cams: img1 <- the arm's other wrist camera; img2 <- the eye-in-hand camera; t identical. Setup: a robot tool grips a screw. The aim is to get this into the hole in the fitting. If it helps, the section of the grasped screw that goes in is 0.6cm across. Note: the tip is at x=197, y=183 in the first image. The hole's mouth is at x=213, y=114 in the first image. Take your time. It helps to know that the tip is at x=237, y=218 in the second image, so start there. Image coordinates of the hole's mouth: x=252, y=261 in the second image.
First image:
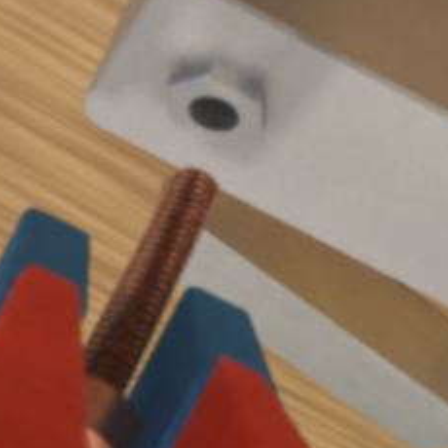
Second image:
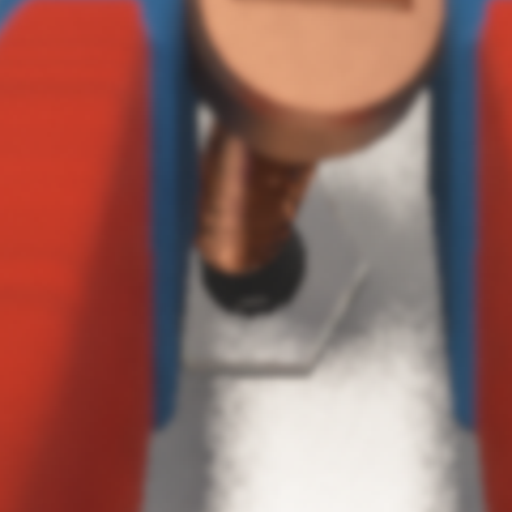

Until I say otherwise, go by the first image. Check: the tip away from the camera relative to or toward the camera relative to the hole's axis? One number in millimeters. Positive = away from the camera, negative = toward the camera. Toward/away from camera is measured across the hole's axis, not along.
-0.5

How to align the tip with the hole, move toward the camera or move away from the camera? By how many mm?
away, 0.5 mm

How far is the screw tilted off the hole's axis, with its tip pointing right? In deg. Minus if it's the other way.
7

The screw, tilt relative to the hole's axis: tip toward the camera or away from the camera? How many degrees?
away, 3°

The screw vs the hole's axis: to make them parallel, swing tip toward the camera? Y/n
yes

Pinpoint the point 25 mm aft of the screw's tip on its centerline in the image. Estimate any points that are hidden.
x=110, y=359

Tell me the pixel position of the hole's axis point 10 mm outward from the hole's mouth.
x=193, y=176

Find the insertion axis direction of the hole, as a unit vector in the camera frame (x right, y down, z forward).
[0.31, -0.70, 0.65]

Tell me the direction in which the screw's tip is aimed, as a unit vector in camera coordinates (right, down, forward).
[0.41, -0.62, 0.66]

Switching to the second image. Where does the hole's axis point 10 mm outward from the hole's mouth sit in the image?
x=248, y=211

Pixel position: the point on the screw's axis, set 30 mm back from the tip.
x=305, y=34

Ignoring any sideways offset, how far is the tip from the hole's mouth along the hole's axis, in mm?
11.2 mm

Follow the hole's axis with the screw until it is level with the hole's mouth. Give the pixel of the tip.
x=242, y=273

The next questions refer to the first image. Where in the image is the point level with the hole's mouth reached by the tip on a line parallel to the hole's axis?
x=220, y=113

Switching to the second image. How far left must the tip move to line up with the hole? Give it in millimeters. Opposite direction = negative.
-0.6

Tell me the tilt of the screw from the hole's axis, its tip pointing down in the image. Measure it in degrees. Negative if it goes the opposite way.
-1

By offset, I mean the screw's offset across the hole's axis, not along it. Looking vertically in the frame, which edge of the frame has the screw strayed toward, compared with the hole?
The bottom edge

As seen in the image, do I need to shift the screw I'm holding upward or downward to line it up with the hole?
upward
